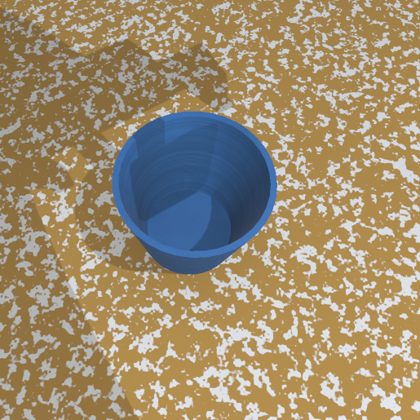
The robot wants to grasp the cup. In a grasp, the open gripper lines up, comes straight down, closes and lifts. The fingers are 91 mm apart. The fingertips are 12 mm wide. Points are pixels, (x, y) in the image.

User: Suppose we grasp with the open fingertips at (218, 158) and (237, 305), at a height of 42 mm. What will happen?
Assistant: A finger hits the cup on the way in.
